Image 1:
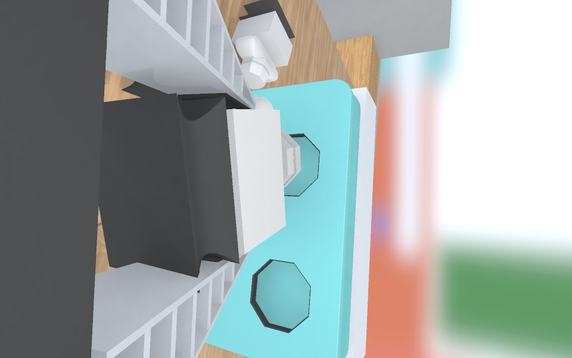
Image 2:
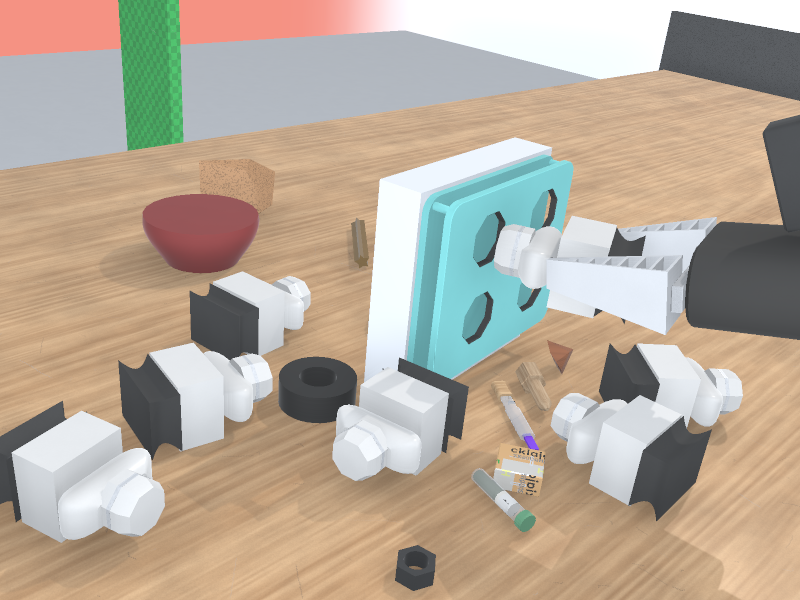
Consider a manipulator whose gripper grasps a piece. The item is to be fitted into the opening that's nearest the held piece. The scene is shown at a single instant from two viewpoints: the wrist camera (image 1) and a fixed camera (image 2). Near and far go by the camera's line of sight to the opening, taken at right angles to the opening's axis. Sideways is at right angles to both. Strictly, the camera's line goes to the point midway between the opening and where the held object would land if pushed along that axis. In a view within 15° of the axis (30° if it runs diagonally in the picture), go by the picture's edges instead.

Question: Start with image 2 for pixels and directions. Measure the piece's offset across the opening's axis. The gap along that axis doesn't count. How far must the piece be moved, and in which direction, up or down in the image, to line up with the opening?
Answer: 2.5 mm up
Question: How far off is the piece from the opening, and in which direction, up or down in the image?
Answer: 2.5 mm down
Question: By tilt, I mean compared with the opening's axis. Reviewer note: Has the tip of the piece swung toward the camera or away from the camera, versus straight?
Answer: The tip has swung 18° toward the camera.
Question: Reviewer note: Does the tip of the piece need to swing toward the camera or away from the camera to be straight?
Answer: The tip needs to swing 18° away from the camera.
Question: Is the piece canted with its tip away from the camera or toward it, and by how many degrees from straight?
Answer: Tip toward the camera, 18°
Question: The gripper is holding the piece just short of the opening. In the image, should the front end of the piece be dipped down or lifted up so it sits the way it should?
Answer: up
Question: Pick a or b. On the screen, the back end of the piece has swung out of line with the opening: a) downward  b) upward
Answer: b
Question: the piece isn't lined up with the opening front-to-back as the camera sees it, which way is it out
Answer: forward, toward the camera
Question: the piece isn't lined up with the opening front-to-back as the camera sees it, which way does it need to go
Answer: back, away from the camera
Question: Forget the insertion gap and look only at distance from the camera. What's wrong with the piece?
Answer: Too close to the camera.
